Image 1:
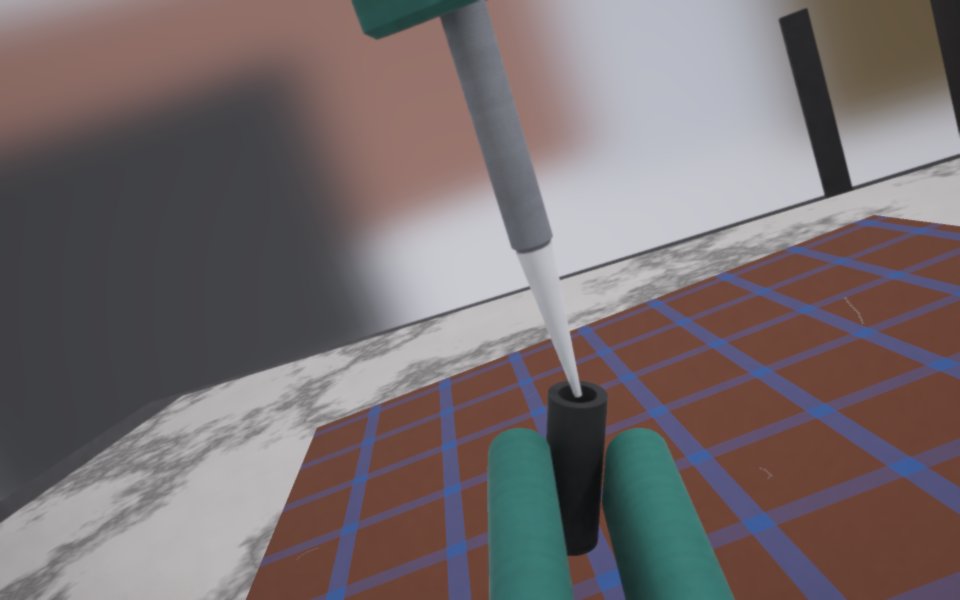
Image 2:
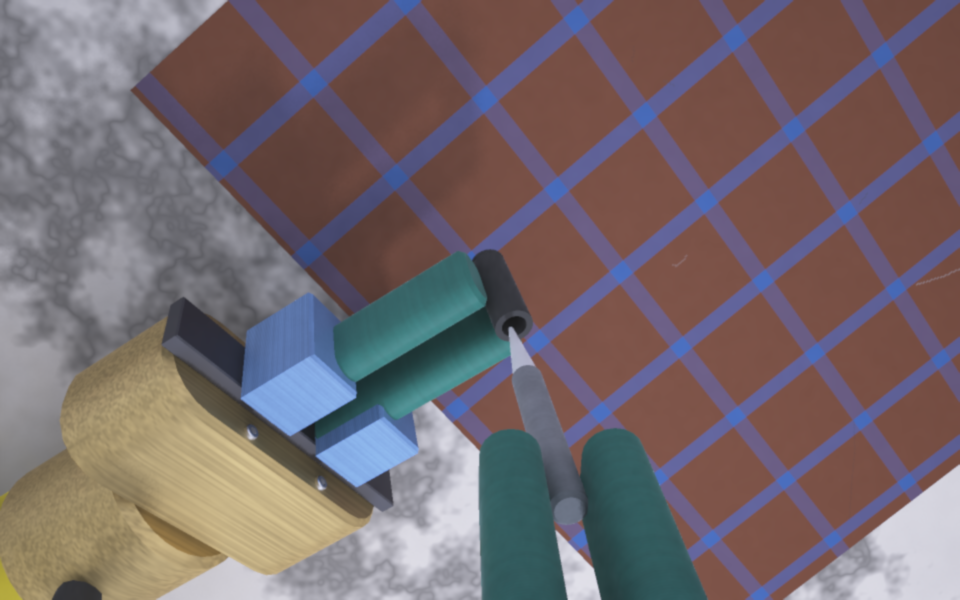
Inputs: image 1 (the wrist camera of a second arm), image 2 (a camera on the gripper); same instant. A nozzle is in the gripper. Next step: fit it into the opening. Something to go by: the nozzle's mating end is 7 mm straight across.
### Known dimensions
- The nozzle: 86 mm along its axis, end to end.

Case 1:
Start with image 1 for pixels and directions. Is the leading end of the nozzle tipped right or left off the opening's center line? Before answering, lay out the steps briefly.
Leading end at (578, 395)
50 mm back along its center line: (504, 150)
If it were straight, that would be at (591, 137)
The difference has a component of 86.2 px left
At about 5.73 px/mm, that's 86.2 / 5.73 = 15.0 mm
Its tail end leans asin(15.0 / 50) = 17° that way, so its leading end points right
Answer: right
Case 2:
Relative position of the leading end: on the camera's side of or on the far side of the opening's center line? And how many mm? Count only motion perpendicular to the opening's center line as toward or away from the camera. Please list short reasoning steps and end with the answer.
Image 1: leading end at (578, 395), opening at (577, 393)
Image 2: leading end at (510, 328), opening at (514, 326)
Let g be the gap along the axis, d the offset away from image 1's camera, and s the offset to the right in image 1
s ≈ 0.1 mm
In image 1 it looks -0.3 mm out along the axis: 0.89 g + 0.45 d = -0.3
In image 2 it looks -1.3 mm across the axis (right is positive): 1.0 d + 0.04 s = -1.3
Solving: g = 0.3 mm, d = -1.3 mm
Answer: 1.3 mm to the camera's side
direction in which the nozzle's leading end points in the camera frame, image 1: [0.30, 0.91, 0.30]
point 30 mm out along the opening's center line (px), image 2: (543, 394)
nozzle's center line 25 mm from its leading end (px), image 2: (522, 365)
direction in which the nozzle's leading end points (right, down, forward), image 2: [-0.09, -0.36, 0.93]
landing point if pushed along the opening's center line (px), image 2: (510, 328)
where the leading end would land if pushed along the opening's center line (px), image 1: (578, 396)
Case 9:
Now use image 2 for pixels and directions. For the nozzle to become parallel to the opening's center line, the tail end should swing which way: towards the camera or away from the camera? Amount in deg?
17 degrees away
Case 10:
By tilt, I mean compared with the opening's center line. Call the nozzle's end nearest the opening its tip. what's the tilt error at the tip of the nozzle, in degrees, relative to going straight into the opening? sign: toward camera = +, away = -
-17°
